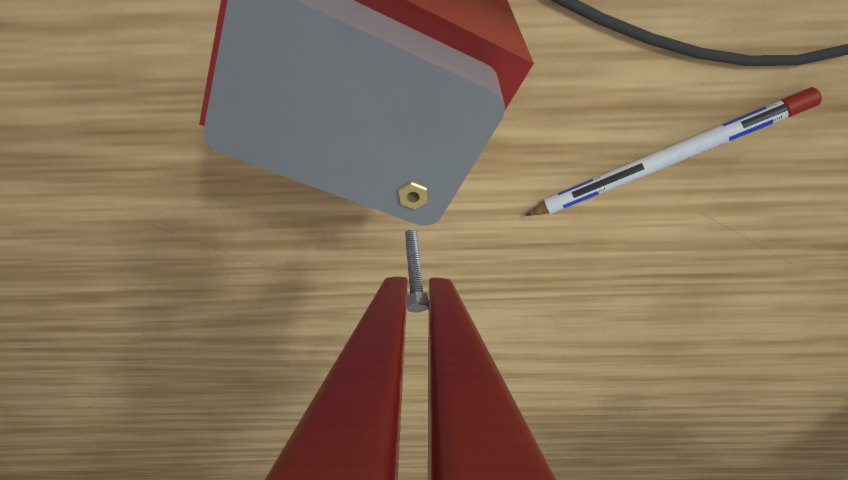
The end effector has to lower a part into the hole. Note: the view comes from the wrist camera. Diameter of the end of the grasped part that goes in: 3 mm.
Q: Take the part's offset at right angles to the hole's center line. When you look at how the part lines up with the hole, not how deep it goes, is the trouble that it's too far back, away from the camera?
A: No
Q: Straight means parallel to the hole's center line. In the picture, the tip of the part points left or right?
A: left
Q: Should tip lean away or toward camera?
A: away
